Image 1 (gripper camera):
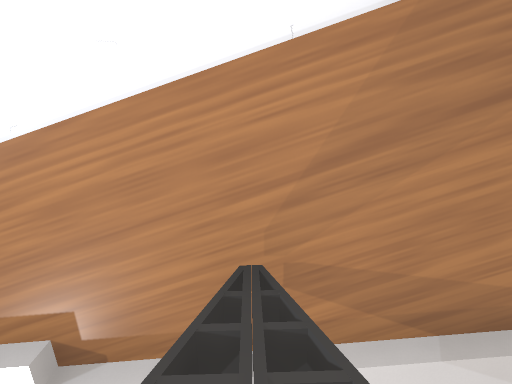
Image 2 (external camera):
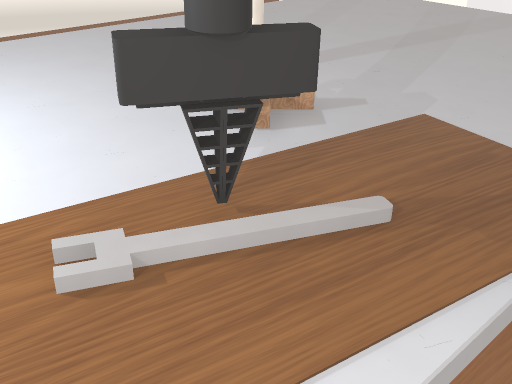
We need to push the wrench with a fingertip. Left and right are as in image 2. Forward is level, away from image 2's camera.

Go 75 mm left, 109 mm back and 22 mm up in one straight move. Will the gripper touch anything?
No
